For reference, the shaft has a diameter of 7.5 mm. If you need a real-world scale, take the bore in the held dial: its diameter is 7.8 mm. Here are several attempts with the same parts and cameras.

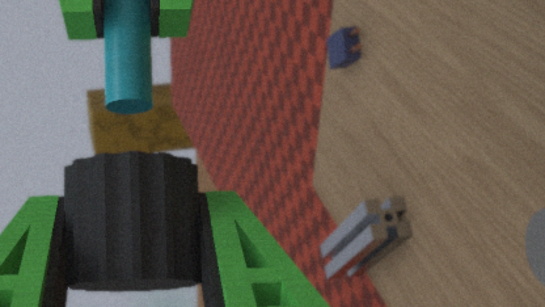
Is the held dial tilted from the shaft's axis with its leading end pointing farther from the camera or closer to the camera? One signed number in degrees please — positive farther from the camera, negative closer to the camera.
0
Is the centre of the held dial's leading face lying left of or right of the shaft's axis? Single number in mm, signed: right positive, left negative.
0

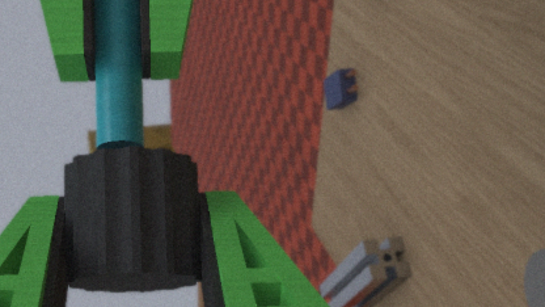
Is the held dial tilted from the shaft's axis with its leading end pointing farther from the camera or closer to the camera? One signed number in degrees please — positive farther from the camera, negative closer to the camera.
0
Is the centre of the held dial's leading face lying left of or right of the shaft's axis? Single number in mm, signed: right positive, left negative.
2

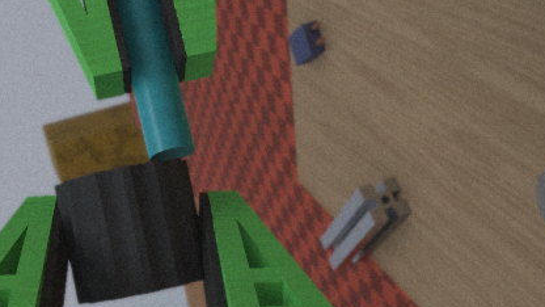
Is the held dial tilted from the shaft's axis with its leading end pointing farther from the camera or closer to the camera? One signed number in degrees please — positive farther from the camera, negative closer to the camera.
-10
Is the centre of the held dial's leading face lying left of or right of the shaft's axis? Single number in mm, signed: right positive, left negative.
-9
